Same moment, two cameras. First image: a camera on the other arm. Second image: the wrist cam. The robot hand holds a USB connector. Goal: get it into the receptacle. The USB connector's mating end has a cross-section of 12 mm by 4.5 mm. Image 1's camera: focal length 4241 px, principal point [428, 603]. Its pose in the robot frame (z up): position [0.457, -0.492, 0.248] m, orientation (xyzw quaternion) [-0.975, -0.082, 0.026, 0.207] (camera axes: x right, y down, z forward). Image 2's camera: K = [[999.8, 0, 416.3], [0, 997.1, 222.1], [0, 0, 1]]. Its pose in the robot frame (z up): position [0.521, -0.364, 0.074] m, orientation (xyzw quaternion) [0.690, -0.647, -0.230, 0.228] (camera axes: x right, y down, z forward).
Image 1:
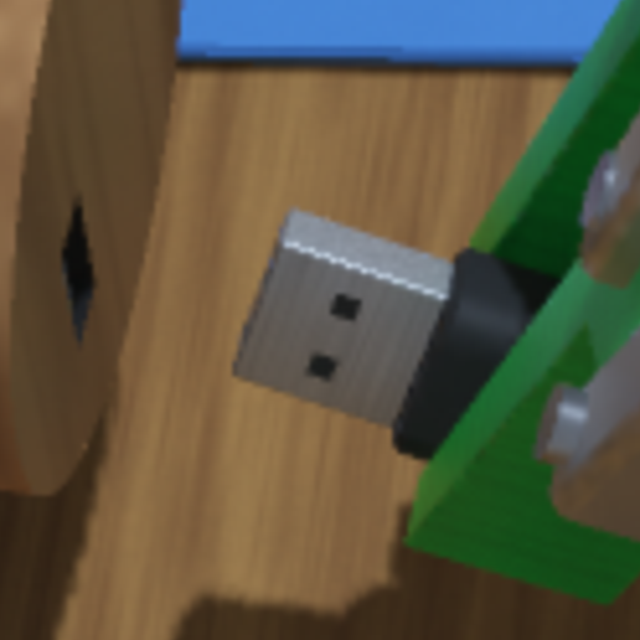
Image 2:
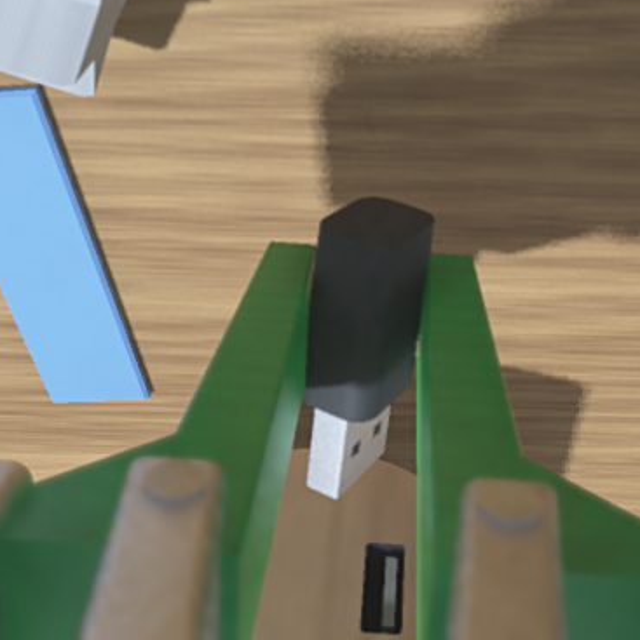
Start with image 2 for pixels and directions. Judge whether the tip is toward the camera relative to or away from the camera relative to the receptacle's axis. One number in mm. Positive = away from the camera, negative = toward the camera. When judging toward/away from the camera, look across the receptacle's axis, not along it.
9.8
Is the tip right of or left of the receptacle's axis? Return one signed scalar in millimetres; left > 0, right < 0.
5.7
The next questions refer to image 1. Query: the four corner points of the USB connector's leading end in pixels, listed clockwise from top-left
[289, 205], [280, 241], [229, 377], [238, 339]
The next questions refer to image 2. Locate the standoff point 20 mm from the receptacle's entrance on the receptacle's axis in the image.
[392, 488]
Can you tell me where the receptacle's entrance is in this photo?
[383, 586]
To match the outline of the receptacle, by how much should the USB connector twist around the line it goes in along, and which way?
Anticlockwise, 28°.
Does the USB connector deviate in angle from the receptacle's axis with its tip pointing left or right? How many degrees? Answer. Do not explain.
3 deg left
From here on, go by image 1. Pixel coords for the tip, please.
[259, 291]
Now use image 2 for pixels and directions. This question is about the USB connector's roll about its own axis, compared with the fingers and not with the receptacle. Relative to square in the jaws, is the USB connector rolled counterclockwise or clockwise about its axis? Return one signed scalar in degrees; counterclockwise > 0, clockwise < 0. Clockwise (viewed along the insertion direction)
-28
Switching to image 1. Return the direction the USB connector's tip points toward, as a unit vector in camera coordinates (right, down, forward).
[-0.94, -0.31, -0.12]
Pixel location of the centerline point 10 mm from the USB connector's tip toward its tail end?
[397, 338]
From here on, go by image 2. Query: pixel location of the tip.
[346, 469]
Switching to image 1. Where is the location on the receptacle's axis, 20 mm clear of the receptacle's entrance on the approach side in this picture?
[376, 320]
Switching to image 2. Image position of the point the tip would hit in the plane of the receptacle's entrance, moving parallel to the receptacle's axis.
[343, 518]
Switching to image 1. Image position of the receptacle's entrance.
[78, 272]
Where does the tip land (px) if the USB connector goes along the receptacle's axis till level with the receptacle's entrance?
[110, 267]
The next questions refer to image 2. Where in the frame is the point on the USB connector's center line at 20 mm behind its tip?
[364, 333]
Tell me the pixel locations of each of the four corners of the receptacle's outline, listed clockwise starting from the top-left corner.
[366, 542], [405, 544], [402, 635], [359, 632]
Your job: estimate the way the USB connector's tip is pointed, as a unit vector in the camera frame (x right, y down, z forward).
[-0.13, 0.91, 0.39]
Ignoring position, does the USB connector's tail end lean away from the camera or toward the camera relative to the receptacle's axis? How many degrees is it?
14 deg away
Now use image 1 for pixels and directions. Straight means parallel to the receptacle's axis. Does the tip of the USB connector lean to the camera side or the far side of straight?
It leans to the camera side, by 11°.
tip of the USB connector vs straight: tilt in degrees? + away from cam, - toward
-11°
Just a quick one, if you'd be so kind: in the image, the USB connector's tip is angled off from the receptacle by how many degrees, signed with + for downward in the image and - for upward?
-9°
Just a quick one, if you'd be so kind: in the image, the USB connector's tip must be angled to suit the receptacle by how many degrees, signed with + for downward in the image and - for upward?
+9°
